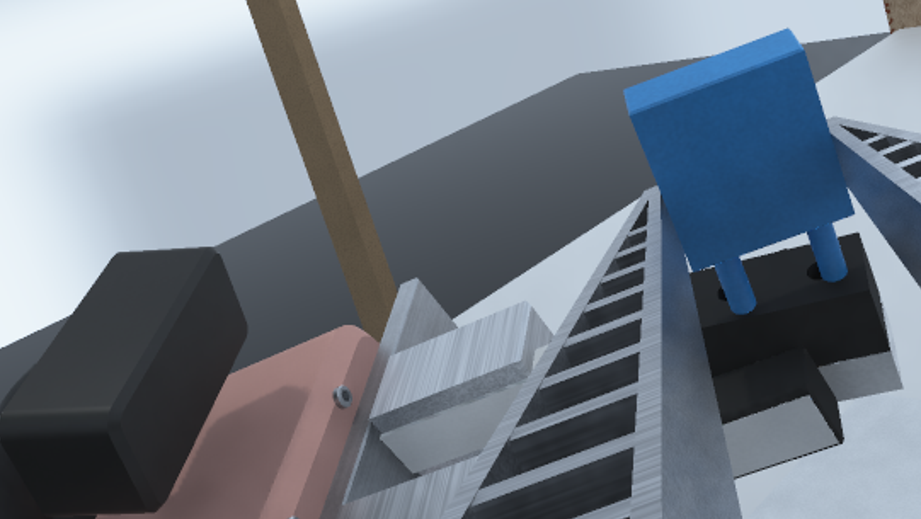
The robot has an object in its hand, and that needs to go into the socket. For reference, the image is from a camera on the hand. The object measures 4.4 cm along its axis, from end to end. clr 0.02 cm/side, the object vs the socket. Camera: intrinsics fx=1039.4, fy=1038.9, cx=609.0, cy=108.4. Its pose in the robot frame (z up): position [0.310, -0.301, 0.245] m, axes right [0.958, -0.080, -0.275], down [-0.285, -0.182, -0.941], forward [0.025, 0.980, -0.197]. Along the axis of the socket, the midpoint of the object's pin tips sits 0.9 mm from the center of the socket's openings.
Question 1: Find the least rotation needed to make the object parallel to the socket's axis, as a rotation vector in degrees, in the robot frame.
[2, -2, 0]
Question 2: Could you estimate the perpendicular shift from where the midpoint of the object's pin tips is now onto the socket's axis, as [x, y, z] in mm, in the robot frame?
[-1.4, 5.1, 1.3]
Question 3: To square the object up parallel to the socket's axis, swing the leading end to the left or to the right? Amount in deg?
right, 1°
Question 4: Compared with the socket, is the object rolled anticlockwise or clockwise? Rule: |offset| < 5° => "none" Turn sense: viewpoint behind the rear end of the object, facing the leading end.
anticlockwise
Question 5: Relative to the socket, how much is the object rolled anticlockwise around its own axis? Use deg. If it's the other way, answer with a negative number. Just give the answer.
+12
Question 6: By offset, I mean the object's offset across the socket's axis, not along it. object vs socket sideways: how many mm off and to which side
2 mm, right
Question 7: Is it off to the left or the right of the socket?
right
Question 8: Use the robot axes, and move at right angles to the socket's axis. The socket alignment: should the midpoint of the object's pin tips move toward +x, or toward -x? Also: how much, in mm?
-x, 1 mm
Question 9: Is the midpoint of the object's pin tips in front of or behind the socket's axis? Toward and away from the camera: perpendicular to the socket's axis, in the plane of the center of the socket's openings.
in front
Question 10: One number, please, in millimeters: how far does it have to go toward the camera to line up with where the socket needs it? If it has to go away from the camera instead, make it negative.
-5 mm
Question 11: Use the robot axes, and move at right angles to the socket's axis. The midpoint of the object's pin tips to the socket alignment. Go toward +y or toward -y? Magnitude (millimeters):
+y, 5 mm
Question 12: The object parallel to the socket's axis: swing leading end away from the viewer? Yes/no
yes
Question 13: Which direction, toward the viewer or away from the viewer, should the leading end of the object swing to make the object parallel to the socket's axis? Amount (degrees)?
away, 2°
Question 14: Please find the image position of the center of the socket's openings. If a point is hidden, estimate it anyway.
(774, 280)
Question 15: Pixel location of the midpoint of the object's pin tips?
(789, 291)
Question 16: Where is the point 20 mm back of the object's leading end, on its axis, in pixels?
(756, 197)
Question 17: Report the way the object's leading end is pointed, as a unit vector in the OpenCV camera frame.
[0.35, 0.83, 0.43]
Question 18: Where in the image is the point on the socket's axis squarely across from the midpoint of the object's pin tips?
(773, 277)
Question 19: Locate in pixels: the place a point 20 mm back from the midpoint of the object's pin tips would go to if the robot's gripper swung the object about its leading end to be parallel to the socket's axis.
(754, 201)
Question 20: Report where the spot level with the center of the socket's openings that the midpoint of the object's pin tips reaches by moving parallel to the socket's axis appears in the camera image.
(791, 295)
